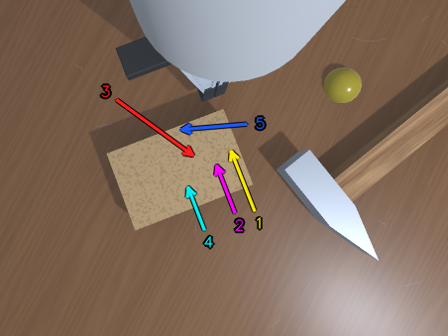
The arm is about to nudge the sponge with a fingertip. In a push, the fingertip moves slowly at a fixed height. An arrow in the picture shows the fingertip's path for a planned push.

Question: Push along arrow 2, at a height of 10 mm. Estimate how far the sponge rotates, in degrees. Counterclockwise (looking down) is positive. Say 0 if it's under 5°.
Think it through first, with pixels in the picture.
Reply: The push goes from (234, 212) to (216, 166).
In the picture, it goes mostly up.
The center of mass is at (180, 168).
The push's line passes right of the center of mass.
Pushing up, right of the center of mass, turns it counterclockwise.
Answer: 22
